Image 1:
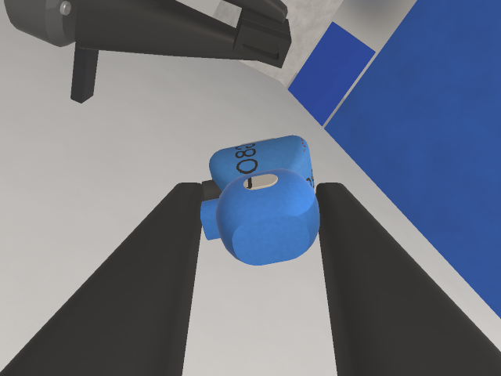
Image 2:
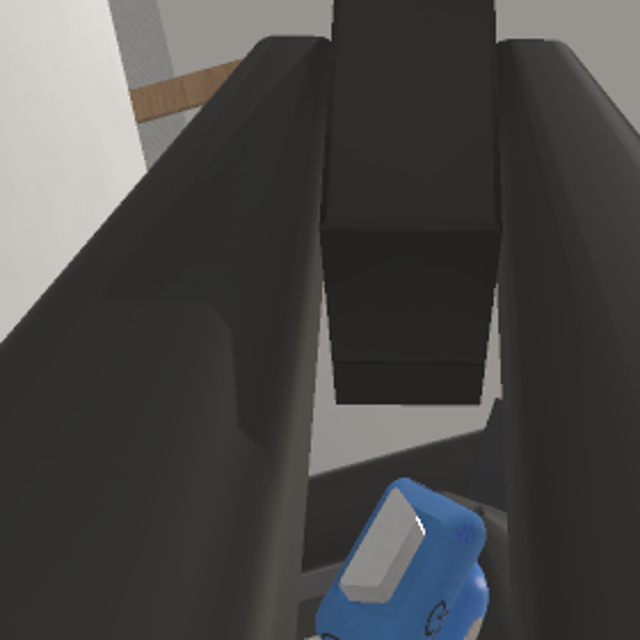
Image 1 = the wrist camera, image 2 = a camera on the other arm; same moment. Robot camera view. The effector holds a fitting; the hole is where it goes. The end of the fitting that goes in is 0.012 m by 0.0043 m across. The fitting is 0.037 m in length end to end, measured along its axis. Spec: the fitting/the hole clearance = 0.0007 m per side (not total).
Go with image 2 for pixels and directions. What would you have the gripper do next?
Tilt the fitting's back end 10° left, pivoting on its leading end. Roll it 29° clockwise, as seen from its back end. Shift the fitting 3 mm right. Then push it straight in.
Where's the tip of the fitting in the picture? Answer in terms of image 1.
(259, 148)
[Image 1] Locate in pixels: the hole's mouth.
(261, 47)
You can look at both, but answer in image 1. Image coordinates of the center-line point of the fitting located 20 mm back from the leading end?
(264, 190)
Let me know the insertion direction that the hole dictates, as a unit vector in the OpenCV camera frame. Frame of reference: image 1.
[0.01, -0.61, 0.79]
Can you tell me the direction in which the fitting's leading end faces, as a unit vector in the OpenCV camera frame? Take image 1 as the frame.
[-0.04, -0.48, 0.88]
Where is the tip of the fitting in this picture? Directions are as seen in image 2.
(382, 542)
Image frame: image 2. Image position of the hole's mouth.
(409, 289)
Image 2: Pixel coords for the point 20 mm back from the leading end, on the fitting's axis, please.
(411, 594)
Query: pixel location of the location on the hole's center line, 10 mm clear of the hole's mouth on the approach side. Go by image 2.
(408, 349)
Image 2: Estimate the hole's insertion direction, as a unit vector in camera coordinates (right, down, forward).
[0.01, -0.59, -0.80]
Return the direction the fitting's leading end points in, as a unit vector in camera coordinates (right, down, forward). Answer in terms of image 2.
[-0.15, -0.59, -0.79]
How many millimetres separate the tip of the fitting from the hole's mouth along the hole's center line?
58 mm
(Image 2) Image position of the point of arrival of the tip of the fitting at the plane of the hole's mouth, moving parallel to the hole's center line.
(374, 289)
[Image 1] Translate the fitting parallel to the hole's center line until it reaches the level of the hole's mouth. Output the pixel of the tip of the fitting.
(259, 54)
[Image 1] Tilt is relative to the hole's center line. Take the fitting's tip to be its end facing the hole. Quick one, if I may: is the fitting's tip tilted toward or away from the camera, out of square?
Away
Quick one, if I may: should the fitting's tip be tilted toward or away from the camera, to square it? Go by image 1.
Toward
